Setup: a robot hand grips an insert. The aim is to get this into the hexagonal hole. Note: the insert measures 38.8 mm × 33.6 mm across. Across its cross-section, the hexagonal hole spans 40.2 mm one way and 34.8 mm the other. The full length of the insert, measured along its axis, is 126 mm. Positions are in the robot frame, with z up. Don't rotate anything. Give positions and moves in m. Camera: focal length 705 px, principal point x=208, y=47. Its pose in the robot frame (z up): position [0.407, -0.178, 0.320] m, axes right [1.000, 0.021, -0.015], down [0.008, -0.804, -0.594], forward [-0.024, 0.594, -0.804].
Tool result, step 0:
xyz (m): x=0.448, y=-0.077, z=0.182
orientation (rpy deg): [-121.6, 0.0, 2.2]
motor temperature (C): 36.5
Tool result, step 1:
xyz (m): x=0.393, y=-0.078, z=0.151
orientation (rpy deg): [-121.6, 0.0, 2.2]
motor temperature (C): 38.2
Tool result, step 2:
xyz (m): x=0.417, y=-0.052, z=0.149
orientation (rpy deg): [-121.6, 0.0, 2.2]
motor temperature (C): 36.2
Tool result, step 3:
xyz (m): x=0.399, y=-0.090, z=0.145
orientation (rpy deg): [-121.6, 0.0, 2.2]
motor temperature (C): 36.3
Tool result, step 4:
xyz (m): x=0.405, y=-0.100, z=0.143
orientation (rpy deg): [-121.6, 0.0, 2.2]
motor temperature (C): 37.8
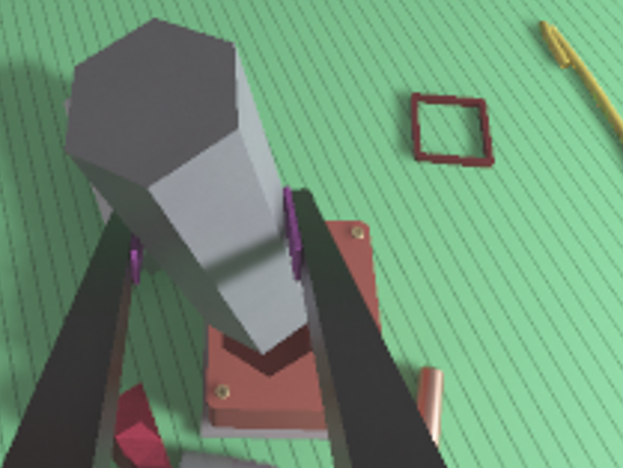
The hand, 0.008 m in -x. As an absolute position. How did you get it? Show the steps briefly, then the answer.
Now at x=0.405, y=-0.100, z=0.143
Move by x=-0.008, y=0.000, z=0.000
x: 0.405 - 0.008 = 0.397
y: -0.100 + 0.000 = -0.100
z: 0.143 + 0.000 = 0.143
Final answer: x=0.397, y=-0.100, z=0.143
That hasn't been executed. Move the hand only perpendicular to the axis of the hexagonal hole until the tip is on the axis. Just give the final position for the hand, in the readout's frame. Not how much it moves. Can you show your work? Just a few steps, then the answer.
Now at x=0.405, y=-0.100, z=0.143
Move by x=0.005, y=0.003, z=0.000
x: 0.405 + 0.005 = 0.410
y: -0.100 + 0.003 = -0.097
z: 0.143 + 0.000 = 0.143
Final answer: x=0.410, y=-0.097, z=0.143
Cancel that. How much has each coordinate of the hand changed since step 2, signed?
x=-0.012, y=-0.048, z=-0.006
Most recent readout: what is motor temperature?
37.8 C
